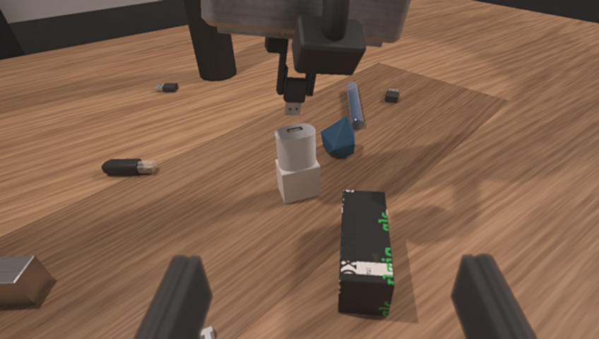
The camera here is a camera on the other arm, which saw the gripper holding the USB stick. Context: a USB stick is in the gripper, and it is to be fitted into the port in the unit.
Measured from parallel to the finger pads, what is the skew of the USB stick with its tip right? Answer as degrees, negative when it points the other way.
0
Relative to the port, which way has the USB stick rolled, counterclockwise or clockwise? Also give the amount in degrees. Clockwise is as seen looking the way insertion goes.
Can't tell exactly from this view: probably between 12 deg clockwise and 19 deg counterclockwise. I'd look again from closer, or from another side.
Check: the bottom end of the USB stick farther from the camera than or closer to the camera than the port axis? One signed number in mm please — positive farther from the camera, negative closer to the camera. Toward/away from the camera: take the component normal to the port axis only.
7
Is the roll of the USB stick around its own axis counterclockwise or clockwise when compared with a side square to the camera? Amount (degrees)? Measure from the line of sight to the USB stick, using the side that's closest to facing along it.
Can't tell exactly from this view: somewhere between 11 deg clockwise and 20 deg counterclockwise. I'd look again from closer, or from another side.
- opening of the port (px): (294, 129)
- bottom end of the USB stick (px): (291, 114)
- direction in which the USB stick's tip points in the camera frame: [-0.15, 0.82, 0.56]
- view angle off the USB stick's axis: 64 deg
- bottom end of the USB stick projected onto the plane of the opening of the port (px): (292, 125)
